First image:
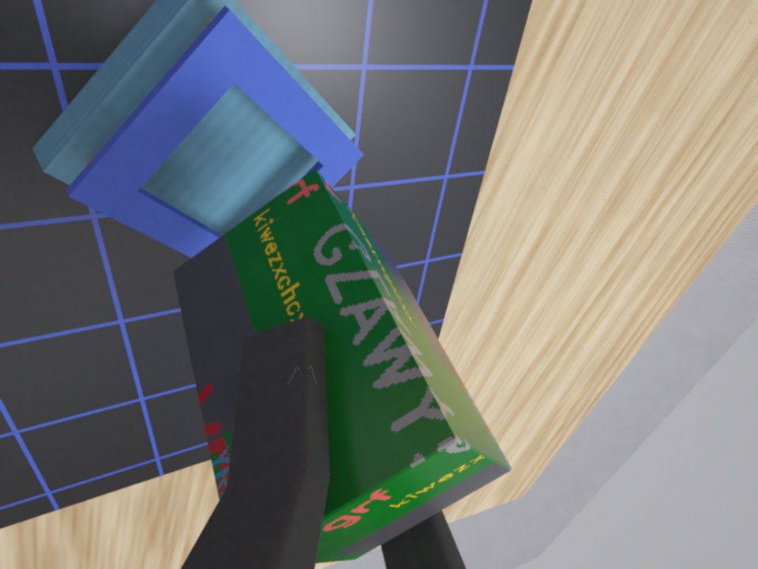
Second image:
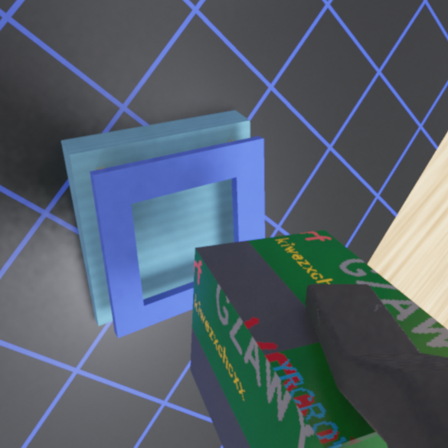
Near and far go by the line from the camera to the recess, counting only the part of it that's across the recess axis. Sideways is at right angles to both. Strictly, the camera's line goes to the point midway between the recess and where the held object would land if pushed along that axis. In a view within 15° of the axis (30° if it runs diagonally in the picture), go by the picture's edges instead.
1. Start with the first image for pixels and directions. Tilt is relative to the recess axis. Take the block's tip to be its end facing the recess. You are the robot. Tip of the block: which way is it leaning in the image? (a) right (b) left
a

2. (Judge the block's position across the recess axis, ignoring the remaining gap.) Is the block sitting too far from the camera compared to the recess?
No

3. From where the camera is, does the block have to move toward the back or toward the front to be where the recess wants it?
back

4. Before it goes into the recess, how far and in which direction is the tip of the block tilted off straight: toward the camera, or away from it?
3° toward the camera

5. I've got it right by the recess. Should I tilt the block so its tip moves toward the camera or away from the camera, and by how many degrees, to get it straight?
Tip away from the camera, 3°

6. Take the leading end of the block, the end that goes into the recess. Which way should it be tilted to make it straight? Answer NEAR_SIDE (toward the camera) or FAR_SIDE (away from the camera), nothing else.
FAR_SIDE

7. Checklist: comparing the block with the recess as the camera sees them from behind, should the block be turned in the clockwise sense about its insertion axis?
No

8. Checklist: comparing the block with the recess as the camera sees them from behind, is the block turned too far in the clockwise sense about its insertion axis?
Yes
